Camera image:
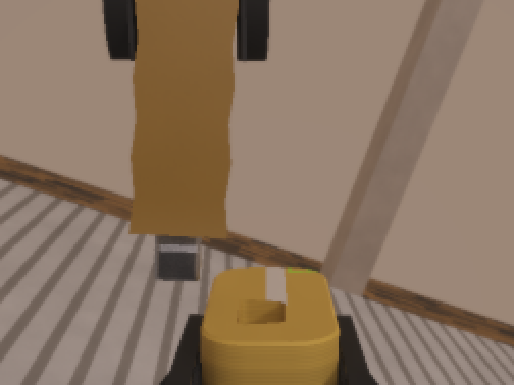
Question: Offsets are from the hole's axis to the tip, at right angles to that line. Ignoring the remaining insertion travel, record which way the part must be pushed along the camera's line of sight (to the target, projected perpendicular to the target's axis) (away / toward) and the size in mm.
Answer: Away, 5.5 mm
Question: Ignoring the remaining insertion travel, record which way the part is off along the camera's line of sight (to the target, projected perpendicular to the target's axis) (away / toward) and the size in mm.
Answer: Toward, 5.5 mm
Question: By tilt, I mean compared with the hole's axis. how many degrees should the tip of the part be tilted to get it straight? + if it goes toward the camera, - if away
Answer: -11°
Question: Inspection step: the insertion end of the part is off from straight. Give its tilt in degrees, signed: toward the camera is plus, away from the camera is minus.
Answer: 11°
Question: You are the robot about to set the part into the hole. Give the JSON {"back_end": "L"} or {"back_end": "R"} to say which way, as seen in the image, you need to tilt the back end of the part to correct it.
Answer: {"back_end": "L"}
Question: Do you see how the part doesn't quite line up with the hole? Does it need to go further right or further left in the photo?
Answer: It needs to go further right.
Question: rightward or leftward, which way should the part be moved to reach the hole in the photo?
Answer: rightward
